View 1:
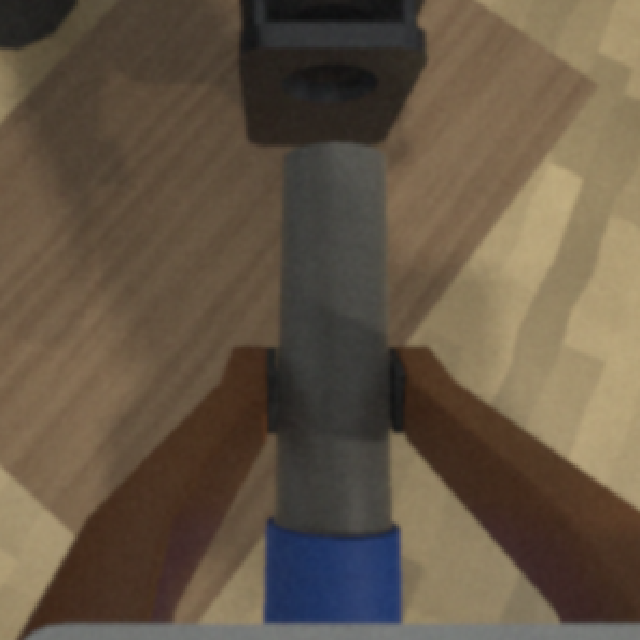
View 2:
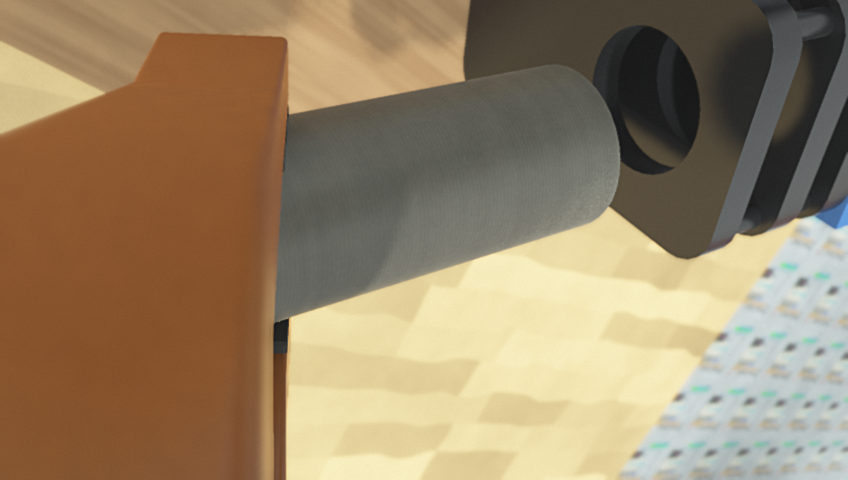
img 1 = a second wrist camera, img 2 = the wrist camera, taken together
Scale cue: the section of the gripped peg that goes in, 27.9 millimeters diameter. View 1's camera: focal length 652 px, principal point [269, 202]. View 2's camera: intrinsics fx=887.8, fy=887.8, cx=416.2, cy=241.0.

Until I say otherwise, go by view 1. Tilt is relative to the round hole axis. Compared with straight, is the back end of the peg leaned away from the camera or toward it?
Toward the camera
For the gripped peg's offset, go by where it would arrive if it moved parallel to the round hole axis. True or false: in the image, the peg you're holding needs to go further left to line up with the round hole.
True
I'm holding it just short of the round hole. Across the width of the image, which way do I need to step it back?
To the left.
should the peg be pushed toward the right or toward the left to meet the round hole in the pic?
toward the left
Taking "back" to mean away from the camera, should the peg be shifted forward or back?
back
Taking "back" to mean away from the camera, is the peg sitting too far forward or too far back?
too far forward
